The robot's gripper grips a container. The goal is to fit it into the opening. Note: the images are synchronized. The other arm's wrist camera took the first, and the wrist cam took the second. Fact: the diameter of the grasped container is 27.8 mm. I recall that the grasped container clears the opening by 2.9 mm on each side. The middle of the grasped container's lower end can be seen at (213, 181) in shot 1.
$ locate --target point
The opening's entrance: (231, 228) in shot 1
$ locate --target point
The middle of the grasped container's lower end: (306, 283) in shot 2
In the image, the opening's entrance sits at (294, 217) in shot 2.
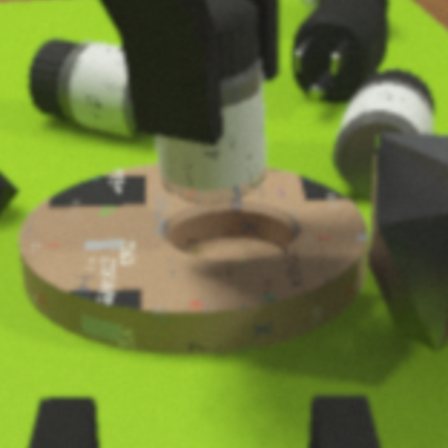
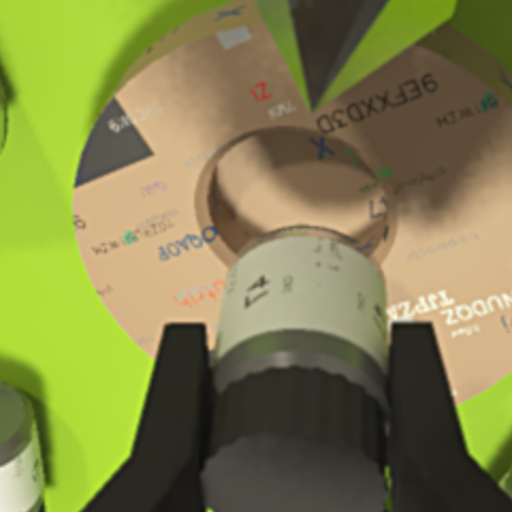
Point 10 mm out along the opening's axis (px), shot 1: (231, 194)
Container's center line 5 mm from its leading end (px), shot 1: (212, 164)
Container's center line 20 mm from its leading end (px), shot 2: (301, 364)
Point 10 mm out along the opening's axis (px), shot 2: (286, 250)
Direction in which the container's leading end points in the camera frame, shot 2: [0.04, -0.69, 0.72]
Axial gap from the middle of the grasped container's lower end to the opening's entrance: 14.7 mm
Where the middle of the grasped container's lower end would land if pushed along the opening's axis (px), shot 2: (317, 232)
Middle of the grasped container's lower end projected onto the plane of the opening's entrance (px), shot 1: (214, 233)

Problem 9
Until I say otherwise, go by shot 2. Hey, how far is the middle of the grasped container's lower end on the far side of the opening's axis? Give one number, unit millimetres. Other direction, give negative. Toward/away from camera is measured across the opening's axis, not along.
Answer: 2.2

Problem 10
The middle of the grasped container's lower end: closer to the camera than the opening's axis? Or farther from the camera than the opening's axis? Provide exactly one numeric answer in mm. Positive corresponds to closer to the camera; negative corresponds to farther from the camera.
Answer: -2.2

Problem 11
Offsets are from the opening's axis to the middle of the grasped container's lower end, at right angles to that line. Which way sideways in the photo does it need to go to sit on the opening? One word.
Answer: left

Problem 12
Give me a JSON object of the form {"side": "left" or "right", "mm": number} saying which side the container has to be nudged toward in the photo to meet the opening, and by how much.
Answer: {"side": "left", "mm": 4.7}

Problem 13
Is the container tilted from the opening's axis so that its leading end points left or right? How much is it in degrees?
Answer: 6 degrees left

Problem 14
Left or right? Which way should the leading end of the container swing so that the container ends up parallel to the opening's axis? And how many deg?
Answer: 6 degrees right
